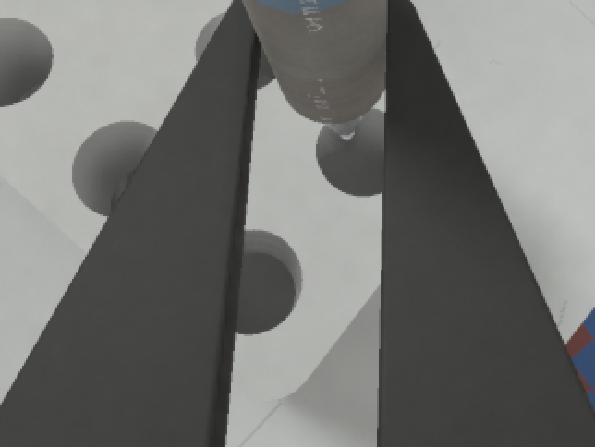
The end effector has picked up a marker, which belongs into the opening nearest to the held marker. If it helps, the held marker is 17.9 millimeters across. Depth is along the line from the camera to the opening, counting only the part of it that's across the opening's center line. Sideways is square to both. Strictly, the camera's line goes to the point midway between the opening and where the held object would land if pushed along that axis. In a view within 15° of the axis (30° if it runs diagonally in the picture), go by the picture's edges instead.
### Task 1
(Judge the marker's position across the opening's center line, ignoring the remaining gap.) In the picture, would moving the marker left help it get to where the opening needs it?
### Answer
No
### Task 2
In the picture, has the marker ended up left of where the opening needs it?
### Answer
Yes
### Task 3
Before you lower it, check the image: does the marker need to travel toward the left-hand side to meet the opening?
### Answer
No
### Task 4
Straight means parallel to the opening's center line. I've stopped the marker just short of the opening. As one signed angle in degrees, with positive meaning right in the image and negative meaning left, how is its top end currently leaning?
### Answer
-8.7°
